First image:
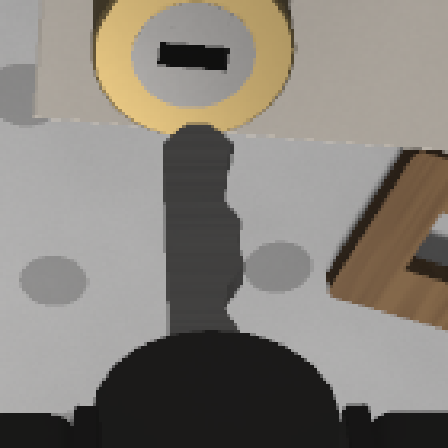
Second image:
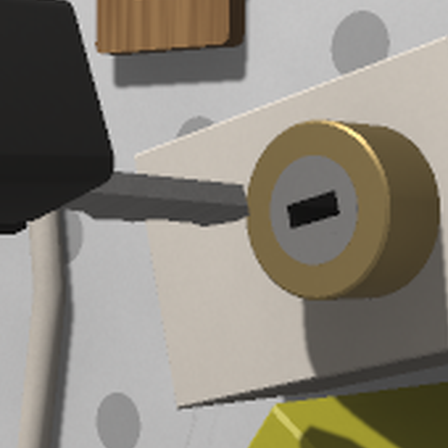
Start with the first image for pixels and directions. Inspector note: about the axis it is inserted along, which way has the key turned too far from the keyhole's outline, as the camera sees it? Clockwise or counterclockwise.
counterclockwise
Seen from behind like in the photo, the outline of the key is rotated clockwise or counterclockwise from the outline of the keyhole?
counterclockwise
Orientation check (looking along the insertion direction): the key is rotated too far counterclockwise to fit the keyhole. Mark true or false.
True
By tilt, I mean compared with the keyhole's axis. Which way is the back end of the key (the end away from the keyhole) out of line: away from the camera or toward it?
Away from the camera
